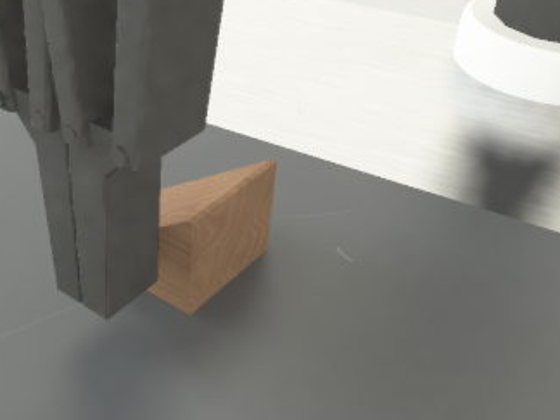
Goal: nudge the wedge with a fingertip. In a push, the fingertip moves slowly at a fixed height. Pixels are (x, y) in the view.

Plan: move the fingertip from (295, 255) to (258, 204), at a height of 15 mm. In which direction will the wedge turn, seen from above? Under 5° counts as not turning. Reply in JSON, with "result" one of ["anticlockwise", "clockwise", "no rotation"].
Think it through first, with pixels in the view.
In the view, it goes mostly up.
The center of mass is at (190, 229). Projected to the push's height, it's at (190, 220).
The push's line passes right of the center of mass.
Pushing up, right of the center of mass, turns it counterclockwise.
Answer: {"result": "anticlockwise"}
